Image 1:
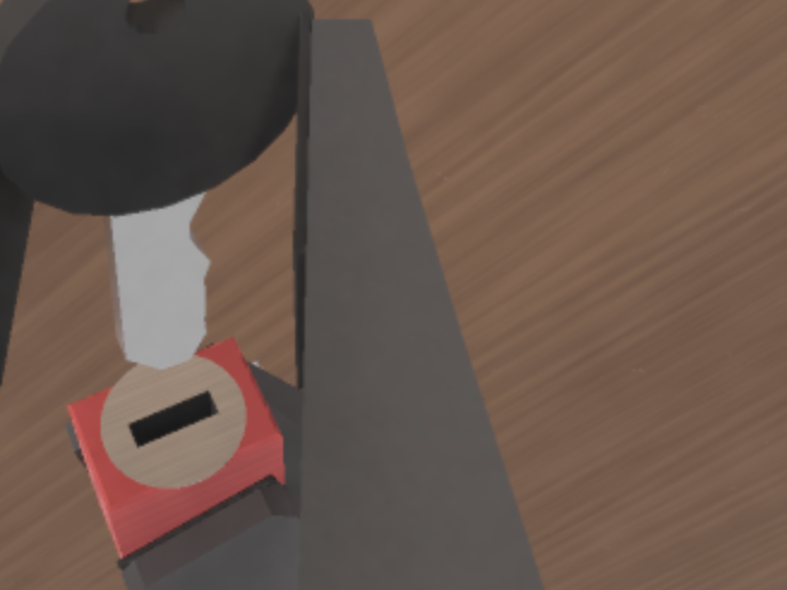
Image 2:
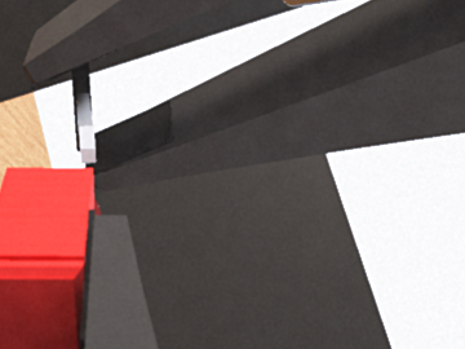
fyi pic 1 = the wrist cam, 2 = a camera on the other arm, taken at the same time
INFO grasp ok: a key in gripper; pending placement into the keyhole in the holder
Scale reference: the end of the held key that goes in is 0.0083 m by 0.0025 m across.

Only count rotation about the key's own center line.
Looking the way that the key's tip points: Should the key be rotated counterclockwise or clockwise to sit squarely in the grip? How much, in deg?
clockwise, 25 degrees
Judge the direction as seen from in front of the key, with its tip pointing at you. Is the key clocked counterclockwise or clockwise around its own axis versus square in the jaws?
clockwise
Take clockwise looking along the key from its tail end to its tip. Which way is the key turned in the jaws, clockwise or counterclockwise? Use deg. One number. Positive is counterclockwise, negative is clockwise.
25
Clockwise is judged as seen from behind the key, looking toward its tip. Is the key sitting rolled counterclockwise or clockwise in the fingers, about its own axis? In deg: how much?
counterclockwise, 25 degrees
